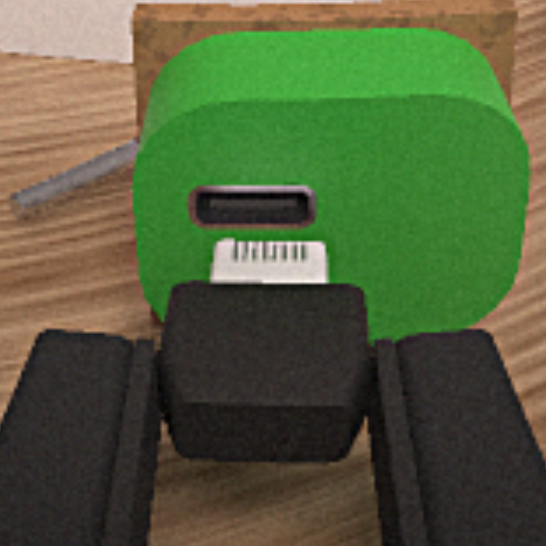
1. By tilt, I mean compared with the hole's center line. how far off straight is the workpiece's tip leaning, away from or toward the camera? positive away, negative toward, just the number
+3°

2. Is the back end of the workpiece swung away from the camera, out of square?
No

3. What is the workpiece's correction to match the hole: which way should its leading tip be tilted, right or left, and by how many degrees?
Left, 2 degrees

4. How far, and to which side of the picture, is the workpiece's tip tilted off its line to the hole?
2° to the right

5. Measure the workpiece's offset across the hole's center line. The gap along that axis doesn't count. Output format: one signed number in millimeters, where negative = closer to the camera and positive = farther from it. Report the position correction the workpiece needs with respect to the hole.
-3

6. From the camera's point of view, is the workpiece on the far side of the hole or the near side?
The far side

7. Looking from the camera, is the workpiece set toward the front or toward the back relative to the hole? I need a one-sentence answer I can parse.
It is set toward the back.

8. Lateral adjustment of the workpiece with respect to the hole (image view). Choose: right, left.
Left

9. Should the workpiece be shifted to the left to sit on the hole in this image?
Yes

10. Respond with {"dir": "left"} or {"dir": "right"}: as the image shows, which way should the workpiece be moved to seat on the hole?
{"dir": "left"}
